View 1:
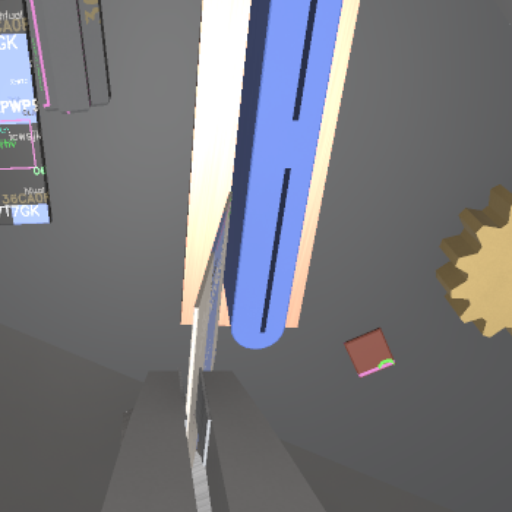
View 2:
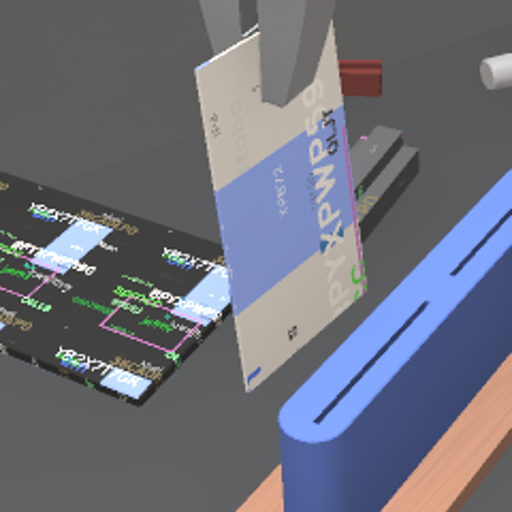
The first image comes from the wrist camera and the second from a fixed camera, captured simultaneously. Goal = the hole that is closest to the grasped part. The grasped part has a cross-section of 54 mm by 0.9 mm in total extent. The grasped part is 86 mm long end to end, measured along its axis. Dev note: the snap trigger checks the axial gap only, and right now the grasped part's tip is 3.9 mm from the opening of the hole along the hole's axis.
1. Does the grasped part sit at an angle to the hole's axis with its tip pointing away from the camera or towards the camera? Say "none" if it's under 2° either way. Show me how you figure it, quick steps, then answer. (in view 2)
If it were straight, the grasped part would be seen about 50° from end-on
It's seen about 60° from end-on
Its back end leans 60 - 50 = 10° away from the camera, so its tip points towards the camera
Final answer: Towards
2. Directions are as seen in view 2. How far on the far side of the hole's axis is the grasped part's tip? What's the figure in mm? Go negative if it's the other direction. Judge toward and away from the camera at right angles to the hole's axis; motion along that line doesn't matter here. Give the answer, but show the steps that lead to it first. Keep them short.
View 2: tip at [309, 339], hole at [374, 359]
View 1: tip at [221, 278], hole at [274, 257]
Let g be the gap along the axis, d the offset away from view 2's camera, and s the offset to the right in view 2
s ≈ -16.5 mm
In view 2 it looks 5.3 mm out along the axis: 0.76 g + 0.65 d + 0.02 s = 5.3
In view 1 it looks 0.8 mm out along the axis: 0.44 g - 0.88 d - 0.16 s = 0.8
Solving: g = 3.9 mm, d = 4.1 mm
Final answer: 4.1
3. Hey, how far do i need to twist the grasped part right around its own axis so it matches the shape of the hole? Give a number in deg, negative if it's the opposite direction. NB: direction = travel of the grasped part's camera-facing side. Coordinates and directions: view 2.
0
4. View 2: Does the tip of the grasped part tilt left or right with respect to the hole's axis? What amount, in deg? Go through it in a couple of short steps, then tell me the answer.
Tip at [309, 339]
50 mm back along its center line: [284, 163]
If it were straight, that would be at [301, 178]
The difference has a component of 17.5 px left
At about 4.07 px/mm, that's 17.5 / 4.07 = 4.3 mm
Its back end leans asin(4.3 / 50) = 5° that way, so its tip points right
Final answer: 5° right
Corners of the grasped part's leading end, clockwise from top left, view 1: [228, 195], [231, 196], [215, 351], [213, 351]
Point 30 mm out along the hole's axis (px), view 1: [289, 303]
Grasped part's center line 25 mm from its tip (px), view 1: [214, 310]
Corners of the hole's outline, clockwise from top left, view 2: [424, 301], [429, 303], [319, 422], [314, 420]
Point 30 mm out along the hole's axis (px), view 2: [372, 265]
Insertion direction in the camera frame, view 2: [0.04, 0.88, 0.47]
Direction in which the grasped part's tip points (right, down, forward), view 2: [0.12, 0.94, 0.32]
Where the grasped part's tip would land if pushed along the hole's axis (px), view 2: [310, 351]
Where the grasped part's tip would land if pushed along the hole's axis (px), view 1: [221, 273]
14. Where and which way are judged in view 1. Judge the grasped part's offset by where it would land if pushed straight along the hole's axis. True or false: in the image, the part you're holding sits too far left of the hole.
True
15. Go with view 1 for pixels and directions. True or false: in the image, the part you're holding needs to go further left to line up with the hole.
False
